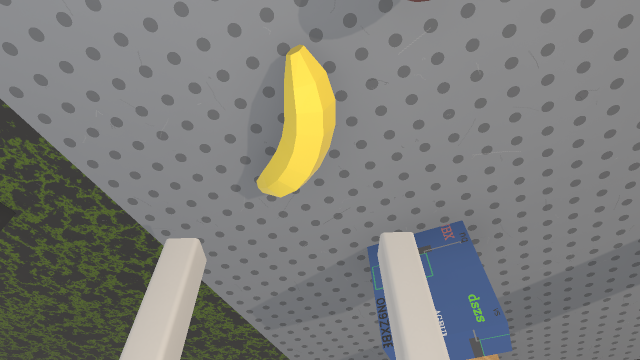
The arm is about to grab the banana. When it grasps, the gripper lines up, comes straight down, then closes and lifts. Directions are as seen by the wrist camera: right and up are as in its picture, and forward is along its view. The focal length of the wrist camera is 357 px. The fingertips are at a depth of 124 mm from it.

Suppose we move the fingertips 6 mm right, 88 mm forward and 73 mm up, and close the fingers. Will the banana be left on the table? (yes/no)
no

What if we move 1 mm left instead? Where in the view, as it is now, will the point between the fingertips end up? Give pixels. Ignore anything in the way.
(287, 247)

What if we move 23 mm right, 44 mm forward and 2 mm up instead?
(347, 226)

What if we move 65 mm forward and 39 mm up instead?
(301, 150)

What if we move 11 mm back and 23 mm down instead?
(288, 327)
